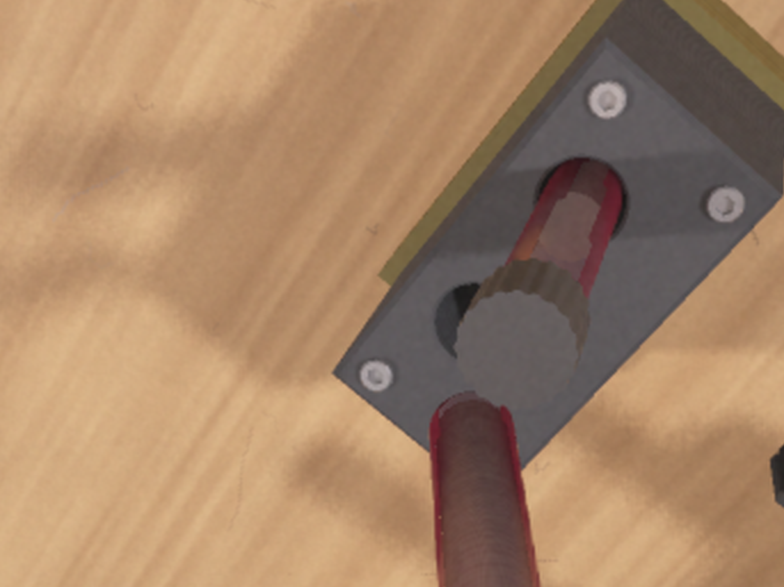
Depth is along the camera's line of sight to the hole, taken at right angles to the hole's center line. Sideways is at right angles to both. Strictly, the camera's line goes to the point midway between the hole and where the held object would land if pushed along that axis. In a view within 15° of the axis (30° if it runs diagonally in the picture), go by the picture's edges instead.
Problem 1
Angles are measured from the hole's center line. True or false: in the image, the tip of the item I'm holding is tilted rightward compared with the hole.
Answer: False
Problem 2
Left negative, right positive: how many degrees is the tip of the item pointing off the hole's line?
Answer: -12.2°
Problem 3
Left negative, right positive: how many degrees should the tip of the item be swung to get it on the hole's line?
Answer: 12.2°
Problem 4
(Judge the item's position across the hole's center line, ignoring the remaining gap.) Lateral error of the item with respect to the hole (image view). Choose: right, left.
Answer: Right
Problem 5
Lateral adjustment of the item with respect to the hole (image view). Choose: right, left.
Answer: Left
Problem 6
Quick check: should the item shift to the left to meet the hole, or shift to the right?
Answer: It should shift to the left.
